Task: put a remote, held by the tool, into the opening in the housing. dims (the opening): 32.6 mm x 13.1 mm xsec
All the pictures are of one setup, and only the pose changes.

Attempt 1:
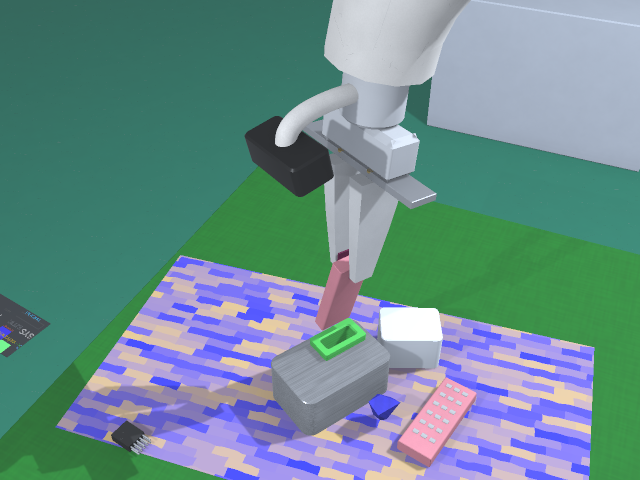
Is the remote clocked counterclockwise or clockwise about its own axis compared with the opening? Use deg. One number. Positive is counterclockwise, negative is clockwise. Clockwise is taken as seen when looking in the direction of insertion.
0.0

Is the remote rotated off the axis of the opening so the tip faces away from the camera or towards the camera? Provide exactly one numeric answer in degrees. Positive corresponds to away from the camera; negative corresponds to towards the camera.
10.4

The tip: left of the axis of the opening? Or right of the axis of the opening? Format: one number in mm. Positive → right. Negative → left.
-5.4

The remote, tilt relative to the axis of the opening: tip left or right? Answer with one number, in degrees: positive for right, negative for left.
-10.2

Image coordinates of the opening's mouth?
(338, 336)

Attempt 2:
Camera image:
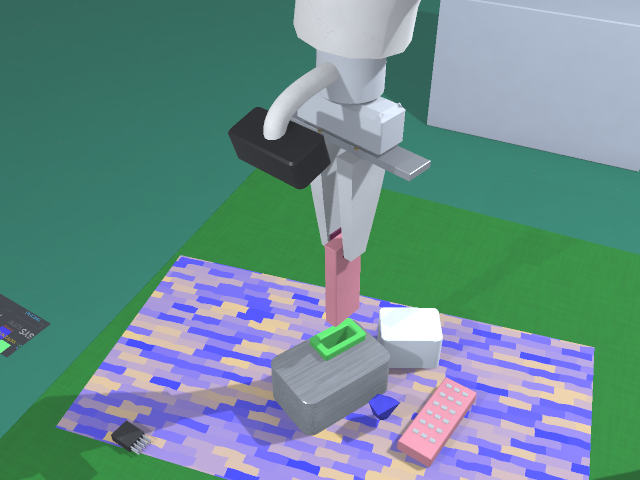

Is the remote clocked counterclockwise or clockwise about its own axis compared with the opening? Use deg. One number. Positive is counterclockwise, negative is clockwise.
11.2

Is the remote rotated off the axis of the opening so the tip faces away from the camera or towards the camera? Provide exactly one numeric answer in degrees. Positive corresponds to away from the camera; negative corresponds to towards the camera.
0.6

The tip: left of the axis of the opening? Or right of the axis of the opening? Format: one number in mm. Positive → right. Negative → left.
3.5

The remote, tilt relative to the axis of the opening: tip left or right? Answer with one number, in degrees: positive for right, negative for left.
1.0

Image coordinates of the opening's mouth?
(338, 336)

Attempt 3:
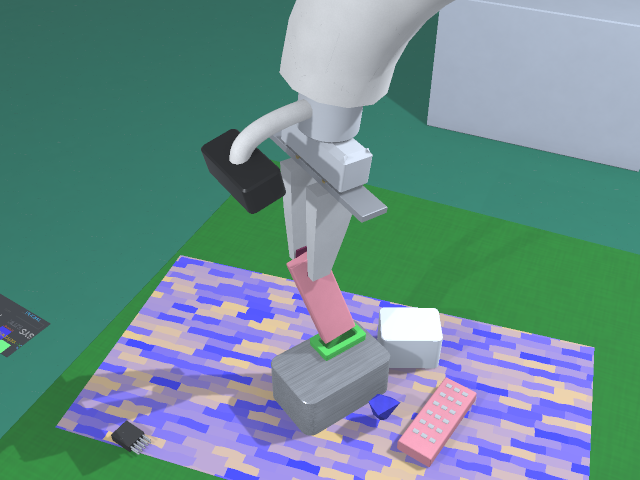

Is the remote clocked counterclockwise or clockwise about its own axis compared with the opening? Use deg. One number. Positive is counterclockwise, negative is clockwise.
-9.4

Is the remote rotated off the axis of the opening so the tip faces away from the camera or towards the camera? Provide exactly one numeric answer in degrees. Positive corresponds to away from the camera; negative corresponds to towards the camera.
-7.2

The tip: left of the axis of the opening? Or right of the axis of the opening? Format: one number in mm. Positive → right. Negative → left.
0.0

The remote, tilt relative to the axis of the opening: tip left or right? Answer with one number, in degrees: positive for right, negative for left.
20.5

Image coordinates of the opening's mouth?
(338, 336)

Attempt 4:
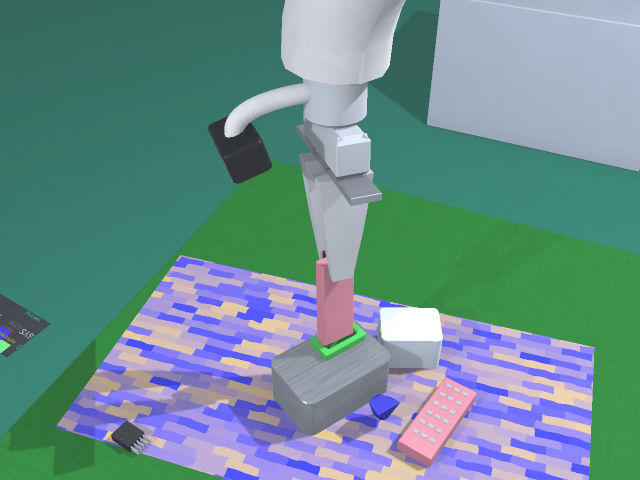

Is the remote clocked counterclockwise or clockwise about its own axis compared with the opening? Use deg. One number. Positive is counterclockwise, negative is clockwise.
-2.8

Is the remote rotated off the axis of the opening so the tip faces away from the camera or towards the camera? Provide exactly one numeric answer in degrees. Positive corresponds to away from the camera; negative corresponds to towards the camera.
-5.4

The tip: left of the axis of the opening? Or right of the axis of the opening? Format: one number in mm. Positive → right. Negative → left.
-2.5

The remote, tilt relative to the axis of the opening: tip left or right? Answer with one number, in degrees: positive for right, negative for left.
1.1

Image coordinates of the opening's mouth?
(338, 336)
